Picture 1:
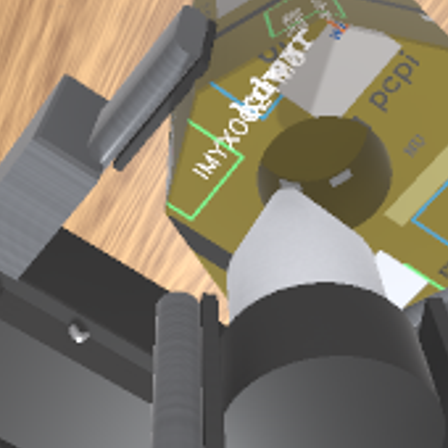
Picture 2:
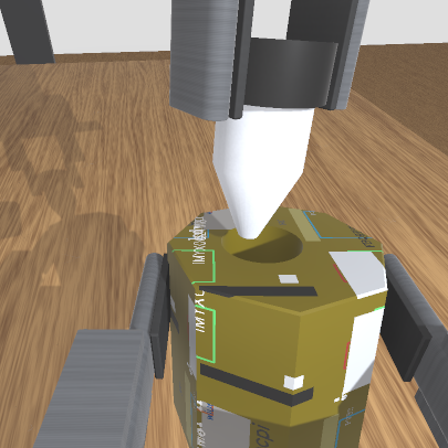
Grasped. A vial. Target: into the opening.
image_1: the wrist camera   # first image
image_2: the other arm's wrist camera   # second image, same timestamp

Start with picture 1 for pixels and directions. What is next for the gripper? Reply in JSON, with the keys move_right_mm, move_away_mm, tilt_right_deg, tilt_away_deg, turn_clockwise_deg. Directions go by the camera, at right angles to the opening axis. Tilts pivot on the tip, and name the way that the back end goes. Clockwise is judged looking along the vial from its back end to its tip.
{"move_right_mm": 7.9, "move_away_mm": 0.4, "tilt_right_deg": 2, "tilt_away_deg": -6, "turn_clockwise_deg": 0}
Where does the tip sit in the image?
[287, 201]
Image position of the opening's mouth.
[324, 177]
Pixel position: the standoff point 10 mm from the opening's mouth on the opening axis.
[332, 202]
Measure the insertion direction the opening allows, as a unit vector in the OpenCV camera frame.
[0.02, -0.40, 0.92]
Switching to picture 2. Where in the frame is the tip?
[248, 233]
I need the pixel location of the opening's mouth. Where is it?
[261, 241]
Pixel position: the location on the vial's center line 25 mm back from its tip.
[258, 155]
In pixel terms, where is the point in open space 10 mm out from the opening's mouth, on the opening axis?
[262, 213]
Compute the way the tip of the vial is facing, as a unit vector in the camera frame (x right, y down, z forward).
[-0.06, 0.92, 0.39]
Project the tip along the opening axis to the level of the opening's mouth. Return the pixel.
[247, 251]
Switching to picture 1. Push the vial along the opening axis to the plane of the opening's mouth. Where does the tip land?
[284, 186]
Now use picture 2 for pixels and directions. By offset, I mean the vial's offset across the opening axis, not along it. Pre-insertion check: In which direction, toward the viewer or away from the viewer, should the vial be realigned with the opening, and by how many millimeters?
Away from the viewer, 6.7 mm
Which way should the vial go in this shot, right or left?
It should go right.
